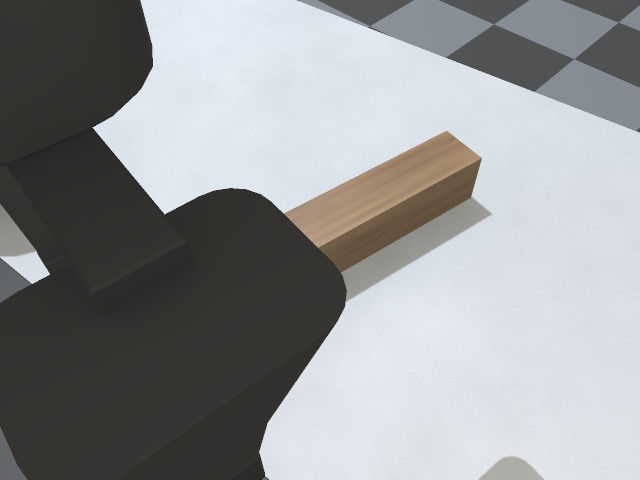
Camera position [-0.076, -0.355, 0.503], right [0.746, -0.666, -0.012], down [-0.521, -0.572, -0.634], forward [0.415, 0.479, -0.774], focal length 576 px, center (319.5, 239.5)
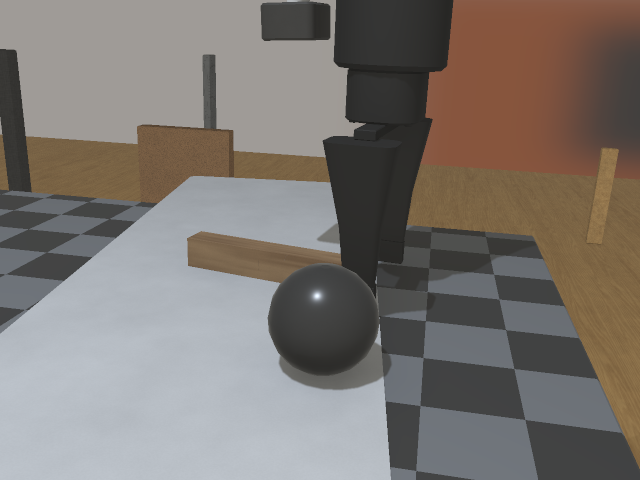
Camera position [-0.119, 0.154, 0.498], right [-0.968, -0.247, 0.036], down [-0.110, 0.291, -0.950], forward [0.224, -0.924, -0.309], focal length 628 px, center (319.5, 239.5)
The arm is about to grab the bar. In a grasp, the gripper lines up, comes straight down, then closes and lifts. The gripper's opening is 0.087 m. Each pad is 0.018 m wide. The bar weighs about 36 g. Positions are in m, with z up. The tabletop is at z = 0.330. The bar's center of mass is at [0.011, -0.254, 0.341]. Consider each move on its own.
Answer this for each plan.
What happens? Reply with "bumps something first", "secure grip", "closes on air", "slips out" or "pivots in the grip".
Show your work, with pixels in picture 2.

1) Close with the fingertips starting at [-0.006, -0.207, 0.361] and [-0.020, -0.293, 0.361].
Open fingertips: [280, 259] and [332, 225]
Their height above the table: 0.031 m
Way in: clear.
Between the pads: nothing. They close 0.009 m short of it.
Answer: closes on air

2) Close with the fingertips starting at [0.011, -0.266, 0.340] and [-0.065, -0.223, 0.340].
Open fingertips: [282, 258] and [373, 293]
Their height above the table: 0.010 m
Way in: a finger hits the bar at [265, 243].
Answer: bumps something first

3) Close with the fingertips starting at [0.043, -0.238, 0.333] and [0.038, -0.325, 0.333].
Open fingertips: [226, 275] and [272, 240]
Their height above the table: 0.003 m
Way in: clear.
The fingers overlap it by 0.019 m from their tips.
Width at the pads: 0.025 m
Once gripped, the pads press on it head-on.
Weight: about 36 g
Center of mass: [276, 262], 0.031 m horizontally from the middle of where it's gripped
The pads can hold that.
Answer: secure grip

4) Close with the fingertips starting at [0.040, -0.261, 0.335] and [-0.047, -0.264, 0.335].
Open fingertips: [242, 262] and [357, 275]
Their height above the table: 0.005 m
Way in: a finger hits the bar at [228, 244].
Answer: bumps something first

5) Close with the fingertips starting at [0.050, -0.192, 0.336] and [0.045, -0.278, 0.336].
Open fingertips: [189, 293] and [245, 253]
Their height above the table: 0.006 m
Way in: clear.
The fingers overlap it by 0.016 m from their tips.
Width at the pads: 0.022 m
Once gripped, the pads press on it head-on.
Weight: about 36 g
Center of mass: [276, 262], 0.035 m horizontally from the middle of where it's gripped
The pads can hold that.
Answer: secure grip
